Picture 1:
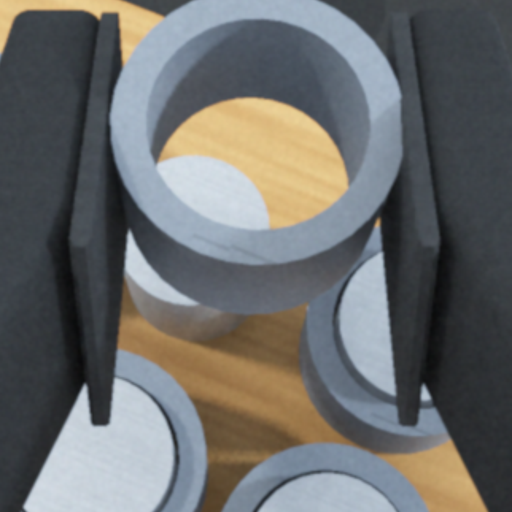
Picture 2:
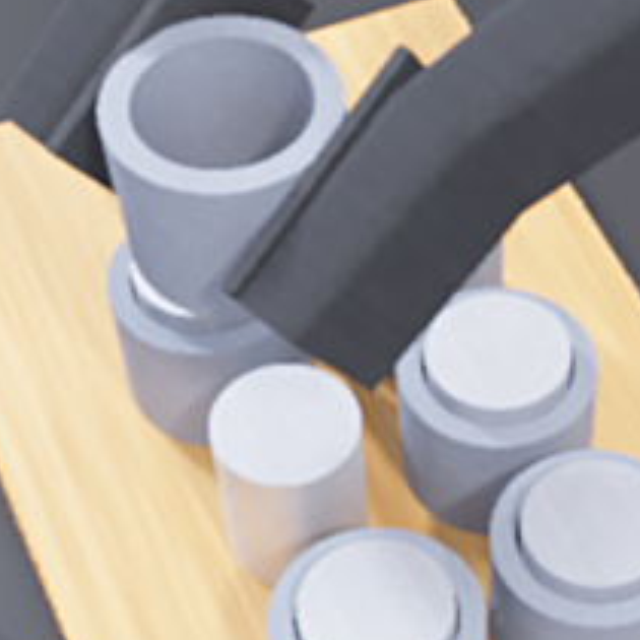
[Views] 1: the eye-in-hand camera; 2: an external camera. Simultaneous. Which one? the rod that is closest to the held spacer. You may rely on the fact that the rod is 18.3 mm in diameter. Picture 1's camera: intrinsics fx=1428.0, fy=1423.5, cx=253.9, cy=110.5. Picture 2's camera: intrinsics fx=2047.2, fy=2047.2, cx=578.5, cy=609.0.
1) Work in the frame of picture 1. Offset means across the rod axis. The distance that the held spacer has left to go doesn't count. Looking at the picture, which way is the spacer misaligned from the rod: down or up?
Down
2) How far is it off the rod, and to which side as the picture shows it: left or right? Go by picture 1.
6 mm to the right
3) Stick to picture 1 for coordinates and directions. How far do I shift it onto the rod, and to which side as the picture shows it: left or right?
6 mm to the left
